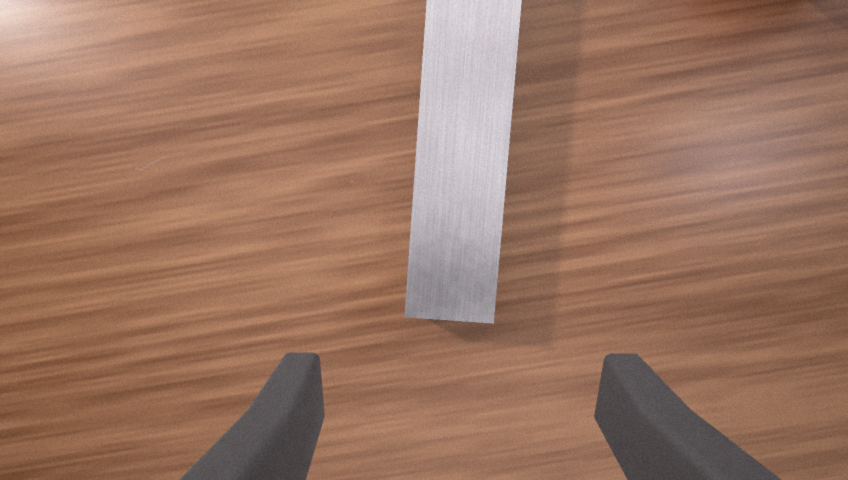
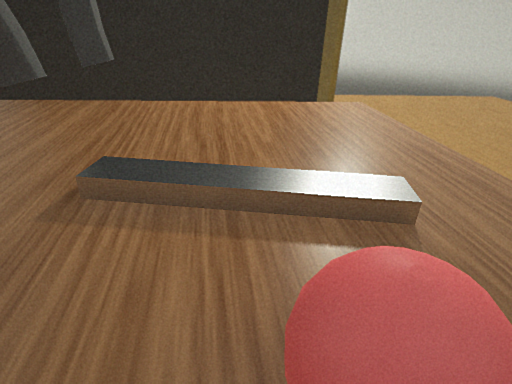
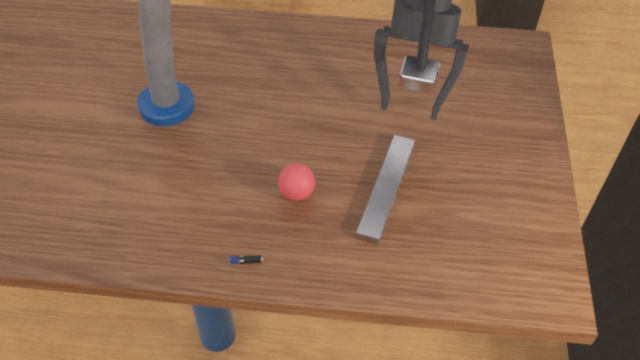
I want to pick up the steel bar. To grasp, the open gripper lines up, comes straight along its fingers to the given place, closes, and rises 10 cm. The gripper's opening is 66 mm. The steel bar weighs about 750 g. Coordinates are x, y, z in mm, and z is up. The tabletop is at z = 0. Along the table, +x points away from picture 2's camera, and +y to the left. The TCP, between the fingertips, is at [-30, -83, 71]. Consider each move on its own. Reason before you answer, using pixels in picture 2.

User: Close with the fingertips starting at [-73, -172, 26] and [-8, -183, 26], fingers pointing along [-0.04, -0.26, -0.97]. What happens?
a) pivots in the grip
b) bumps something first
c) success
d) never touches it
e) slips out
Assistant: Open fingertips: [223, 183] and [248, 141]
Their height above the table: 26 mm
Way in: clear.
Between the pads: nothing. They close 9 mm short of it.
Answer: d

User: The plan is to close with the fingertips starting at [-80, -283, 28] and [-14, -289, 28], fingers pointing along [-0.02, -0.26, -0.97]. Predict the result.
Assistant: Open fingertips: [451, 193] and [407, 147]
Their height above the table: 28 mm
Way in: clear.
Between the pads: nothing. They close 11 mm short of it.
Answer: The fingers miss it, and close on air.

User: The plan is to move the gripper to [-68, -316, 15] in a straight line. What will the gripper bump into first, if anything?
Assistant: Path of the gripper's tip: [67, 71] to [492, 207]
Height above the table: 71 mm to 15 mm
Nothing is in the way.
Answer: Nothing

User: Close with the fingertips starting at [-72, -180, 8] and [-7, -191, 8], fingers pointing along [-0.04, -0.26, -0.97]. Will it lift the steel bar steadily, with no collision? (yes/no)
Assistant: Open fingertips: [238, 214] and [258, 166]
Their height above the table: 8 mm
Way in: clear.
The fingers overlap it by 10 mm from their tips.
Width at the pads: 33 mm
Once gripped, the pads press on it about 5° from head-on.
Weight: about 750 g
Center of mass: [245, 187]
The pads can hold that.
Answer: yes
